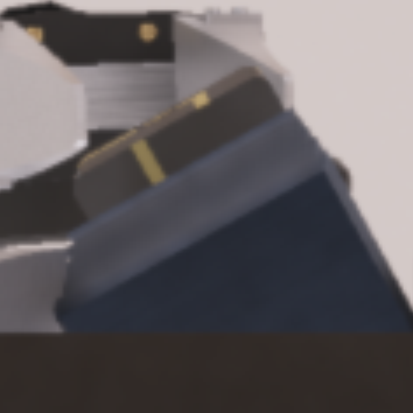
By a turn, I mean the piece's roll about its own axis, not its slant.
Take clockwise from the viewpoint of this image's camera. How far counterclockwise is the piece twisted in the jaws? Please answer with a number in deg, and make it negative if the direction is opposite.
29
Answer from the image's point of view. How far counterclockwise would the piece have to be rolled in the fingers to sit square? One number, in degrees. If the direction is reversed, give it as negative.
-29
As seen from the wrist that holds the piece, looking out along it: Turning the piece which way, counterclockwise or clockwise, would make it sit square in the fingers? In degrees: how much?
29° clockwise
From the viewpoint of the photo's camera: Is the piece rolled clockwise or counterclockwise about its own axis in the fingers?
Counterclockwise
